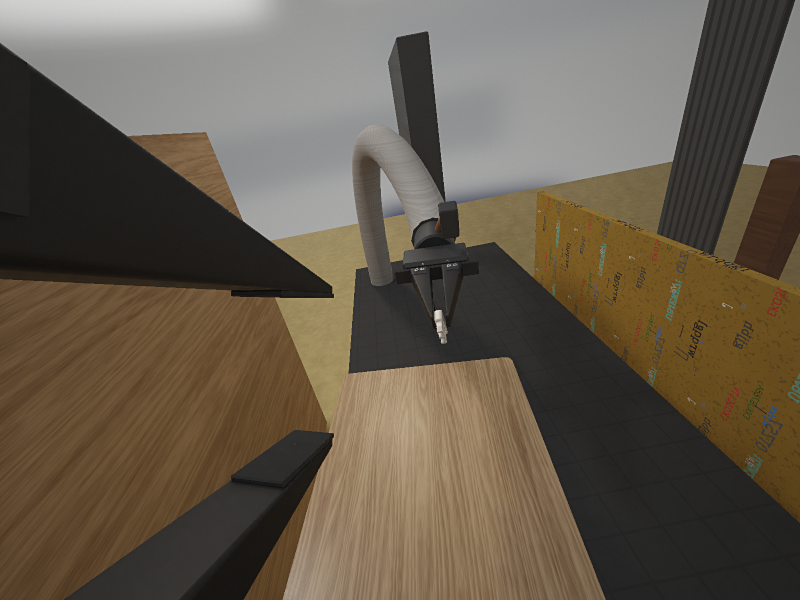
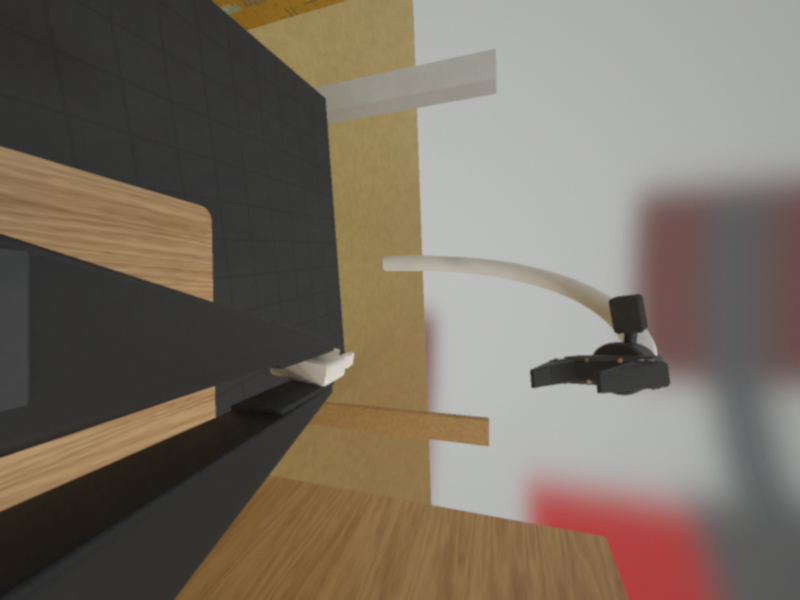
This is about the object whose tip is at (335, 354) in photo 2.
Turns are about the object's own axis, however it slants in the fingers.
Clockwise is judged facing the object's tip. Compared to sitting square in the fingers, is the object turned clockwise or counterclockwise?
counterclockwise
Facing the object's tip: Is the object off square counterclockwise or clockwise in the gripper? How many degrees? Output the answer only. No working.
counterclockwise, 10 deg
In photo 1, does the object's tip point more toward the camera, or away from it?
toward
